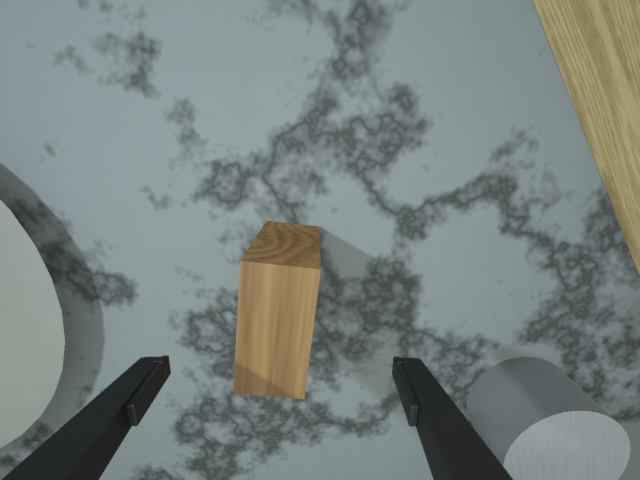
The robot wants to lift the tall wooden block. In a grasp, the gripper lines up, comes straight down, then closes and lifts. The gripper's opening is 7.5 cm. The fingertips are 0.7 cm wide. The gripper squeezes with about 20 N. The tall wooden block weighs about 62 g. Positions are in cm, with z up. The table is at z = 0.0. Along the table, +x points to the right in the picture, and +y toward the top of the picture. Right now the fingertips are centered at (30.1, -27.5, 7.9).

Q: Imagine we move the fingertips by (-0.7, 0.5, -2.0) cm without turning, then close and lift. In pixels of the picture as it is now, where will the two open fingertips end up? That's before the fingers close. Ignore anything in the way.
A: (173, 320) and (365, 321)

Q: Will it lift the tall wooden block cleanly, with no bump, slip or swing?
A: Yes.

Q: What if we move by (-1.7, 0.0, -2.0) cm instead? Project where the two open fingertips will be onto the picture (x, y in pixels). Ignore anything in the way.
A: (148, 331) and (338, 332)

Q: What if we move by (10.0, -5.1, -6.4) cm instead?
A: (405, 368) and (536, 368)

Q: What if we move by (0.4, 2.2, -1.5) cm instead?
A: (191, 283) and (397, 285)

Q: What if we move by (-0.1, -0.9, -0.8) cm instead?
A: (181, 369) and (383, 370)
